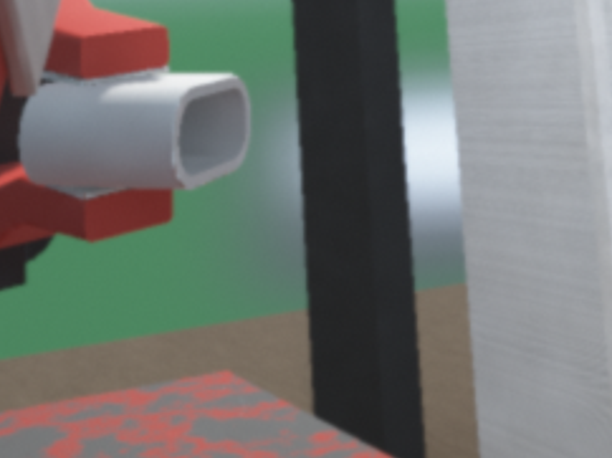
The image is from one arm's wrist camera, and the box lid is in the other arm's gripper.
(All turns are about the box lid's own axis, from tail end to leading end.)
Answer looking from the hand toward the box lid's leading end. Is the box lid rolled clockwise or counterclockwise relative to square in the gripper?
counterclockwise
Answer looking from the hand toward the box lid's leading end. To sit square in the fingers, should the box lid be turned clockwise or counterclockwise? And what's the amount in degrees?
clockwise, 4°
